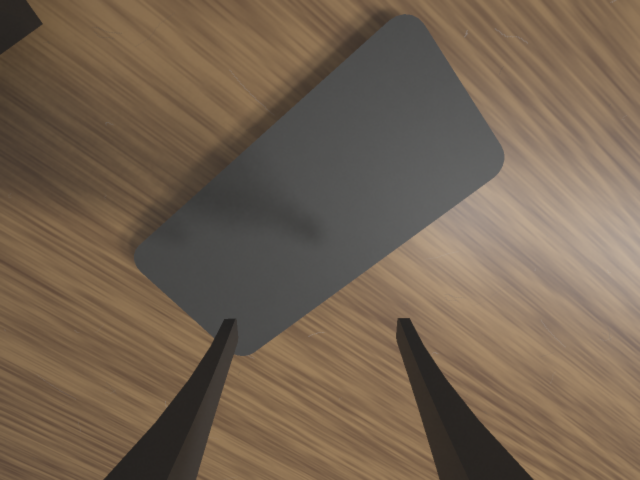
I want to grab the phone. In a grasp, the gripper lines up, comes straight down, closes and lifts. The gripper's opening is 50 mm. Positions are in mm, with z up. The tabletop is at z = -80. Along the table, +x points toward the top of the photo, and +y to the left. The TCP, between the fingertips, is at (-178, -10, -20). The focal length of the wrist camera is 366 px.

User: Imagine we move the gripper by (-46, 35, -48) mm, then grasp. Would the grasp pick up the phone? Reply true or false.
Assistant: false

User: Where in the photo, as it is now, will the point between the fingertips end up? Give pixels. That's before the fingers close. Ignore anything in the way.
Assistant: (244, 351)

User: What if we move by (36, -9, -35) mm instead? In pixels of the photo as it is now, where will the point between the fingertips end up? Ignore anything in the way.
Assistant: (341, 189)

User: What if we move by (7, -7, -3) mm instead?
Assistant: (339, 302)
